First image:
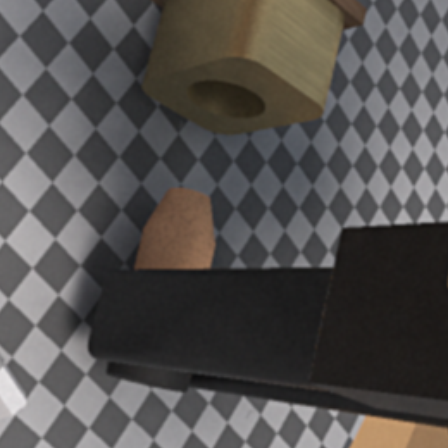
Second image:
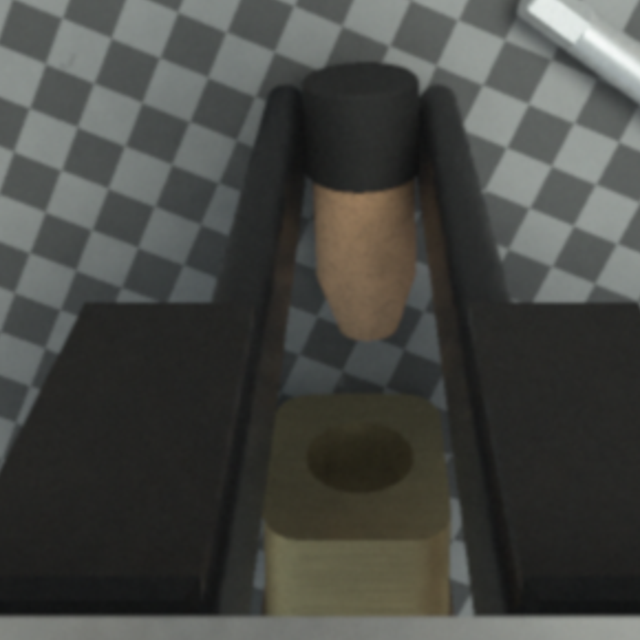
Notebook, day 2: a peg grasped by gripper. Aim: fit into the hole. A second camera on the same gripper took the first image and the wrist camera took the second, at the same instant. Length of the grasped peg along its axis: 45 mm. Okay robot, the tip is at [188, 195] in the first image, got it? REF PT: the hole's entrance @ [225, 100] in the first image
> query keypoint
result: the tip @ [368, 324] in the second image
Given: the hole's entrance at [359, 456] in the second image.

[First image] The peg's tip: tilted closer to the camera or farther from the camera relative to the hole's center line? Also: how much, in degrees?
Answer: Closer, 1 degree
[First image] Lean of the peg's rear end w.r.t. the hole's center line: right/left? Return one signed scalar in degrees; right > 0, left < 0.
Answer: 1
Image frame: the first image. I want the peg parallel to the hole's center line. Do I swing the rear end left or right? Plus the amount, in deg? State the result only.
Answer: Left, 1 degree
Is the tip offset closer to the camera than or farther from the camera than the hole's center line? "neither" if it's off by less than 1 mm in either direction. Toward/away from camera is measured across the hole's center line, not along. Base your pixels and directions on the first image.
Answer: Farther
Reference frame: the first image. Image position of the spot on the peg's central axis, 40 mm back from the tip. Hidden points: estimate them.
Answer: [150, 363]
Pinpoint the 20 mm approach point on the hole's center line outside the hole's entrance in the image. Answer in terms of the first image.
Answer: [206, 178]
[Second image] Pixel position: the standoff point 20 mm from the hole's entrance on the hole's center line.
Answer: [359, 356]
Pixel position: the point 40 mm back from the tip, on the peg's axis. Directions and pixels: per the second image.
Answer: [360, 105]
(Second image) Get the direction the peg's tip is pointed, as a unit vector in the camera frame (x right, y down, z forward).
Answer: [0.03, 0.96, 0.28]
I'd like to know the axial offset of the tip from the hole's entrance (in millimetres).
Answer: 24 mm
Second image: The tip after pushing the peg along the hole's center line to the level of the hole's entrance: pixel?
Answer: [368, 445]
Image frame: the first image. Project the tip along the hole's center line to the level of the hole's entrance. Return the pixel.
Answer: [212, 99]
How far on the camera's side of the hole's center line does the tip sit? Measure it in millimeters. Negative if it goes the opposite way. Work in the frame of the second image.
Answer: -3
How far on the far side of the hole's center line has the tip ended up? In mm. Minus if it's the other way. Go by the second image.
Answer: 3
